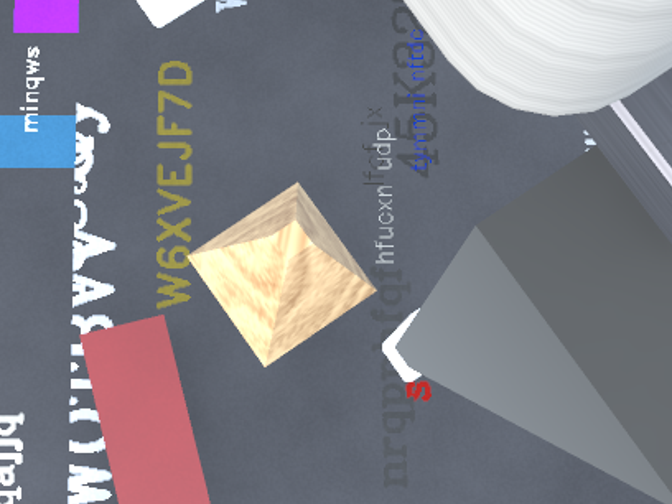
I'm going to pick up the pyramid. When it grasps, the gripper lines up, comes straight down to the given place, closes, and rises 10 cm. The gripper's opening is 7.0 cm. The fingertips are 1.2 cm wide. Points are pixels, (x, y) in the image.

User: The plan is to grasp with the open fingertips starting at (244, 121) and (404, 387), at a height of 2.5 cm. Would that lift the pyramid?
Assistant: Yes.
